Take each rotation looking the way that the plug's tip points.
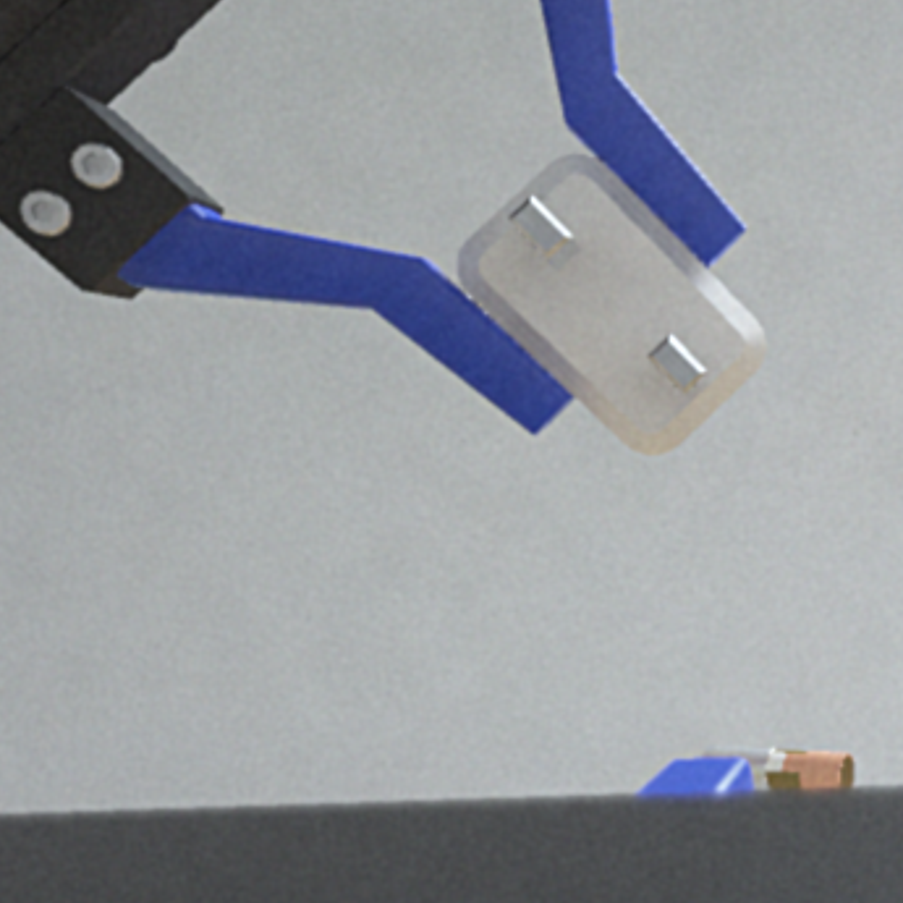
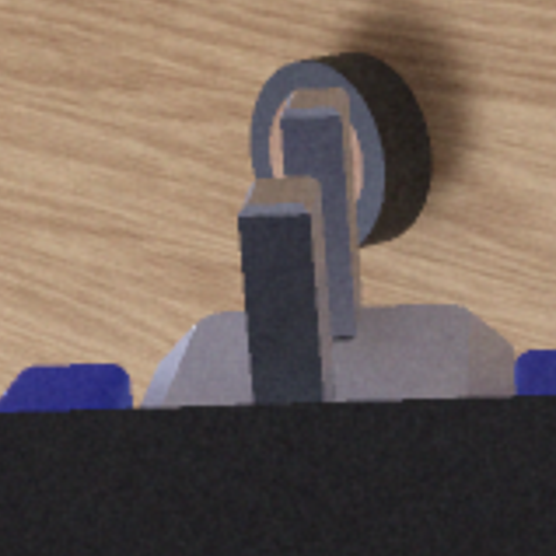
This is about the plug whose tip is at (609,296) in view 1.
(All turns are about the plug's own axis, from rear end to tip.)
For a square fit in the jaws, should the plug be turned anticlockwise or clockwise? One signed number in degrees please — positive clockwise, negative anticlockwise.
1.0
